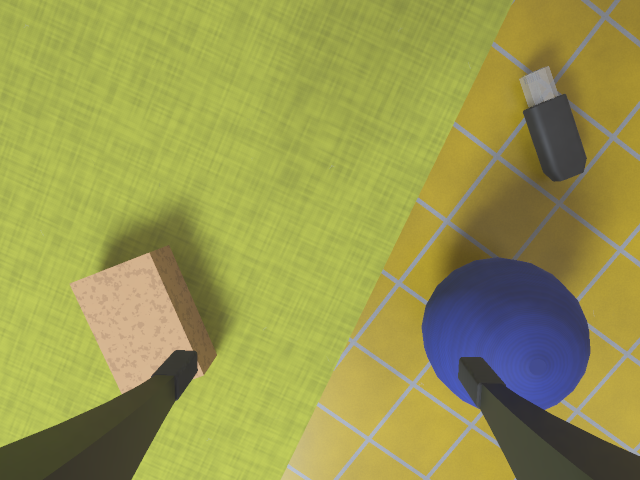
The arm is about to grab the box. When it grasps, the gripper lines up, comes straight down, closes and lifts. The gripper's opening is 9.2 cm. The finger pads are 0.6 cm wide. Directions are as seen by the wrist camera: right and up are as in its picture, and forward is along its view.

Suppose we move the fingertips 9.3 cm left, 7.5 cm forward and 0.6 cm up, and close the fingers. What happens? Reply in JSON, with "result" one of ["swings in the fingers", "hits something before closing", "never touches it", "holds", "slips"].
{"result": "holds"}
